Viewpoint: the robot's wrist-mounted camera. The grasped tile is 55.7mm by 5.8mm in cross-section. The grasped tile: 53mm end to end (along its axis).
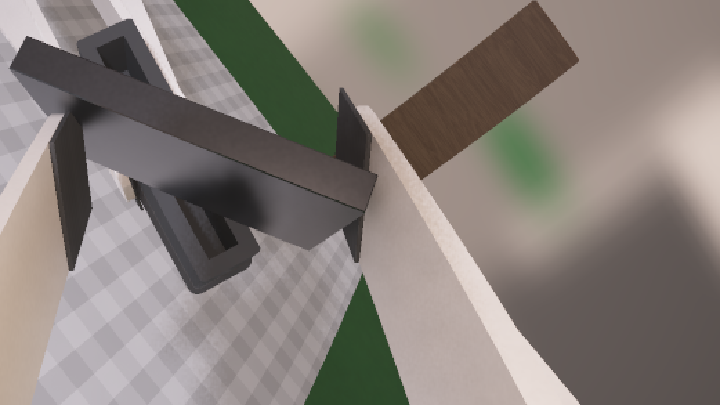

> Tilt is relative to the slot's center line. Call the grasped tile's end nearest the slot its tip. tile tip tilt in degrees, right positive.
5
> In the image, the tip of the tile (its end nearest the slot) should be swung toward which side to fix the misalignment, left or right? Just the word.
left
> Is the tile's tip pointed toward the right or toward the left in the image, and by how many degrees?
Toward the right, 5°
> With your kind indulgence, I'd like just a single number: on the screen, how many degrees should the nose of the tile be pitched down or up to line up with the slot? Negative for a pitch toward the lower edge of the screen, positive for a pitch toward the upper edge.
-2°
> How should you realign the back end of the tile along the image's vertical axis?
Tilt it up
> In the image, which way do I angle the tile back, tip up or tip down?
Tip down
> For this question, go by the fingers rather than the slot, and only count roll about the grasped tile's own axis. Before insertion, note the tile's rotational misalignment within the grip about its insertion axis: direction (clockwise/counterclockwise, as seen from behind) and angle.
Clockwise, 24°
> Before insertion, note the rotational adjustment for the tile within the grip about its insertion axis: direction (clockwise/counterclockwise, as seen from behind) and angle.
Counterclockwise, 24°
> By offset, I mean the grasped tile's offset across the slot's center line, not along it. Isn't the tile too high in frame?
No
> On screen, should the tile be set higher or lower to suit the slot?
higher
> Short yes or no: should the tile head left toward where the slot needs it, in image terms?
Yes
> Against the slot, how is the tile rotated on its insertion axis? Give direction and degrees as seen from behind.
Anticlockwise 38°
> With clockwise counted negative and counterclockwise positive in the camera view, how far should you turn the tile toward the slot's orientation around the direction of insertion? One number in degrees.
-38°
